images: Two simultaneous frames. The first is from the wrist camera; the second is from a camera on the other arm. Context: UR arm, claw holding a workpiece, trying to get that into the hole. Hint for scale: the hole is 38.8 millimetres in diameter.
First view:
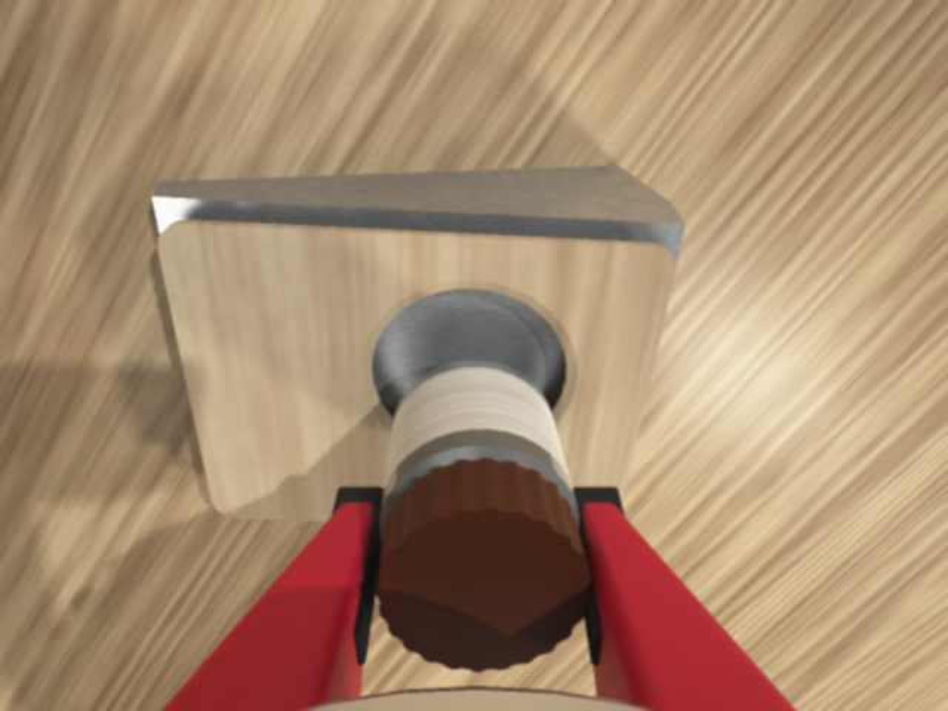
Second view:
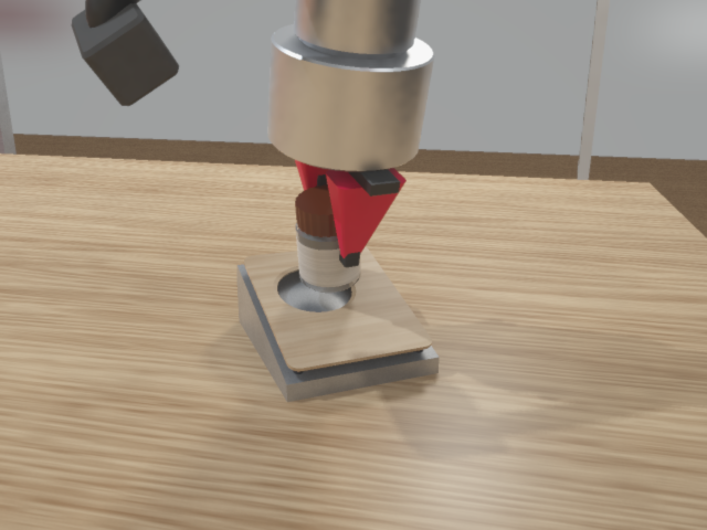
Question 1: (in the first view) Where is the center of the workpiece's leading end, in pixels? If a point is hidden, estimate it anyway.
(472, 427)
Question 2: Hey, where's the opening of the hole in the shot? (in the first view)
(469, 378)
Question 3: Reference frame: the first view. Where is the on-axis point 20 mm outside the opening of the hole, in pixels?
(467, 443)
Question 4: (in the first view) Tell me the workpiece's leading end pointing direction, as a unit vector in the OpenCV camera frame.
[-0.03, -0.43, 0.90]
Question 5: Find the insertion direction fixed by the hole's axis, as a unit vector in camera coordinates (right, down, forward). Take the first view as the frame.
[0.01, -0.54, 0.84]
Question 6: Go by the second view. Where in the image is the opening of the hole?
(314, 287)
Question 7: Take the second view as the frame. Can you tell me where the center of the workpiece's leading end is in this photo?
(330, 277)
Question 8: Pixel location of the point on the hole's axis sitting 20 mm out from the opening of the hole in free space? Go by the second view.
(317, 255)
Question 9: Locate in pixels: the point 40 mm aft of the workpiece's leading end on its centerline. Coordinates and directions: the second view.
(326, 209)
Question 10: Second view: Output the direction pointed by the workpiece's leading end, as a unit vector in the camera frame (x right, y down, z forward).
[0.03, 0.83, 0.56]
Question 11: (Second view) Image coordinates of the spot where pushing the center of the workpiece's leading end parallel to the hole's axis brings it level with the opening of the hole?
(329, 284)
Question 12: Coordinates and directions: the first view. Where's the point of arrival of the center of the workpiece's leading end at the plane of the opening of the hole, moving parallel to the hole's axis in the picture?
(472, 413)
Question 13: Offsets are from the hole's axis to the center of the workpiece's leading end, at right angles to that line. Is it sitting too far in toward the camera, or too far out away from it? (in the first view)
Too far out away from it
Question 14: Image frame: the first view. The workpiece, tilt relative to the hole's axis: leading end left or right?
left
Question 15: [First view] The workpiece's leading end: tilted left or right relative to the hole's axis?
left
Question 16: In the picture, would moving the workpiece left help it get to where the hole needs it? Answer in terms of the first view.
Yes
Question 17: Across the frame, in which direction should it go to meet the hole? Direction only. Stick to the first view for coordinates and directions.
left
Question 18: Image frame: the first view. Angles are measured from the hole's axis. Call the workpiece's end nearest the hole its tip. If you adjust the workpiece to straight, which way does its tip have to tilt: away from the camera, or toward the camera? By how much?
Toward the camera, 8 degrees
